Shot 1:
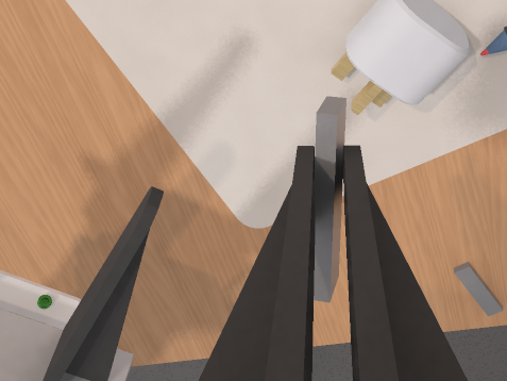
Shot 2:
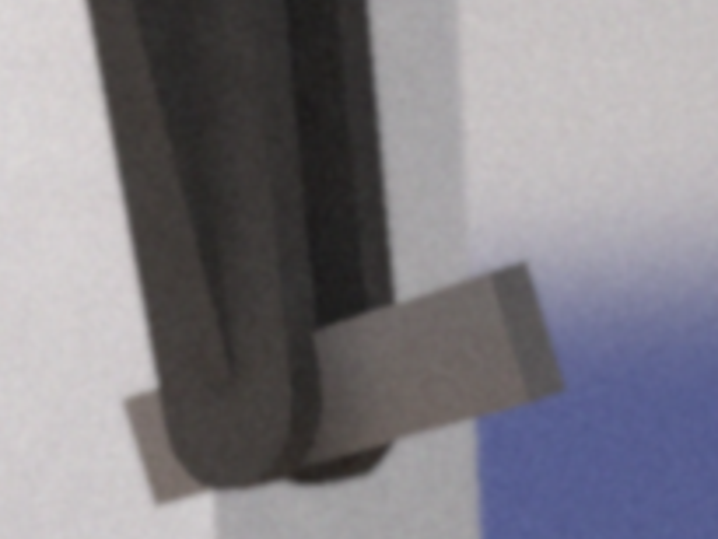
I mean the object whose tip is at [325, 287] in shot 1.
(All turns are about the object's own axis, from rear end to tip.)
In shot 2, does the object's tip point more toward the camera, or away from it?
Toward
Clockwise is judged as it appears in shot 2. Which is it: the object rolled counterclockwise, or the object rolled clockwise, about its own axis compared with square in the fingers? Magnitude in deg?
12 degrees counterclockwise
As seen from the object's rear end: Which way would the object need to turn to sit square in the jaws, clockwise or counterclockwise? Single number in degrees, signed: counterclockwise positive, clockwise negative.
12
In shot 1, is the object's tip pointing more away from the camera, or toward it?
Away
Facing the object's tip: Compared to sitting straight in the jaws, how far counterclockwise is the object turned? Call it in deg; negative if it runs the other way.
12
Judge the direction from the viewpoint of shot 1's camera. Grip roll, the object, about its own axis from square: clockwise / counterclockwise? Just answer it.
Clockwise
